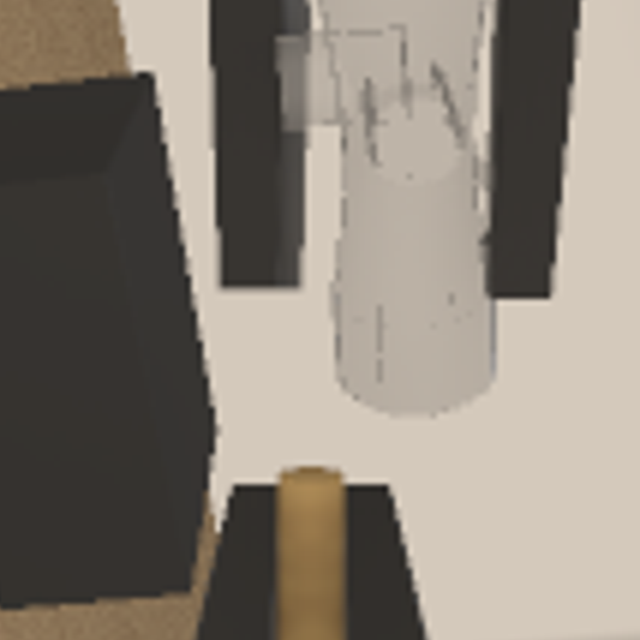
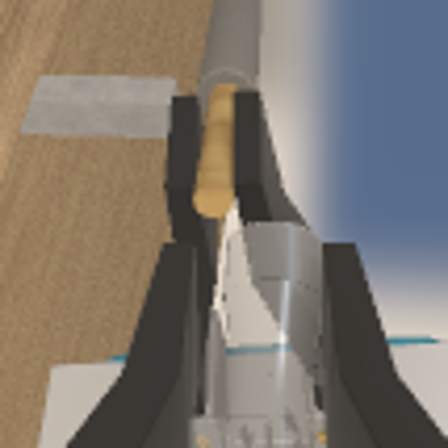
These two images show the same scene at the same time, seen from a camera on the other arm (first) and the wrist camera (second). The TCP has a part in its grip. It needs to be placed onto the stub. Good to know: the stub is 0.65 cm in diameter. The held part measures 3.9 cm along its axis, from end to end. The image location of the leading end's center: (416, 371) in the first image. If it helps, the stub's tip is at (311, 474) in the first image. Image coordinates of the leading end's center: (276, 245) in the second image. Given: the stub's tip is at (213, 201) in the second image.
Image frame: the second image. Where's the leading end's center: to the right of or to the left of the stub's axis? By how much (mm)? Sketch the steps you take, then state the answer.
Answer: Leading end at (276, 245), stub at (213, 201)
Gap along the axis ≈ 10.4 mm
Pushed straight on, it lands at (276, 207)
Its miss has a component of 63.4 px to the right
Scale that way ≈ 6.16 px/mm
Offset = 63.4 / 6.16 = 10.3 mm
=> right, 10.3 mm

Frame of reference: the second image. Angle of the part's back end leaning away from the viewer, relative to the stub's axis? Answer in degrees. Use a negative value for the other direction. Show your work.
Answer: Leading end at (276, 245)
20 mm back along its center line: (271, 372)
If it were straight, that would be at (275, 333)
The difference has a component of 49.8 px away from the viewer
At about 5.68 px/mm, that's 49.8 / 5.68 = 8.8 mm
Its back end leans asin(8.8 / 20) = 26° that way, so its leading end points toward the viewer
=> 26
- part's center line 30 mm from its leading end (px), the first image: (405, 76)
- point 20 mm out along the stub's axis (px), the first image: (311, 270)
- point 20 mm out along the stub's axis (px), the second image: (204, 276)
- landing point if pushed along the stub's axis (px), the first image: (415, 479)
